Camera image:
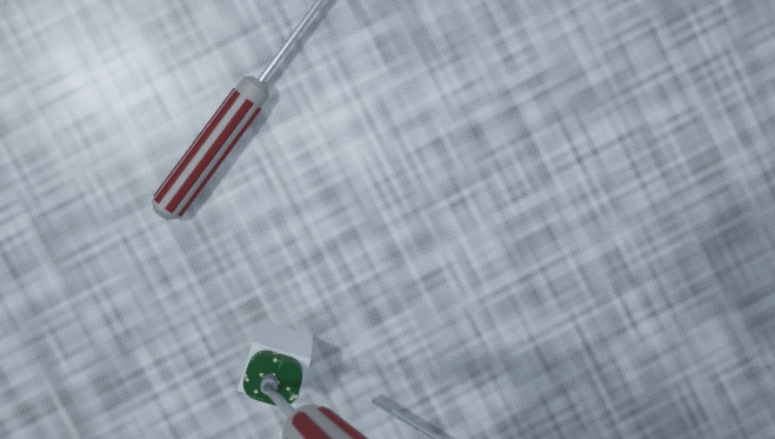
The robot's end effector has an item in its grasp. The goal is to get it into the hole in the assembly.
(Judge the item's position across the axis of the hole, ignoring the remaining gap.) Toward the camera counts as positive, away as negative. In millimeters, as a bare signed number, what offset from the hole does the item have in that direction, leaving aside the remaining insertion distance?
0.9
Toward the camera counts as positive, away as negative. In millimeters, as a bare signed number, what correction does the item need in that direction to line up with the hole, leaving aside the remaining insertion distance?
-0.9
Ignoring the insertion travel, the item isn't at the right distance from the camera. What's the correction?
Move it farther from the camera.
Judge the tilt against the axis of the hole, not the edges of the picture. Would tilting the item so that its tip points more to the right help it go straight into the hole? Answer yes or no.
yes
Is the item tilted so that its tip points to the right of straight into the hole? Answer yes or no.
no
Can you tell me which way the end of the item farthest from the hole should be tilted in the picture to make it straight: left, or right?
Left
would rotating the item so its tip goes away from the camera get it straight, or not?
no
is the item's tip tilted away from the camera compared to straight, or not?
yes
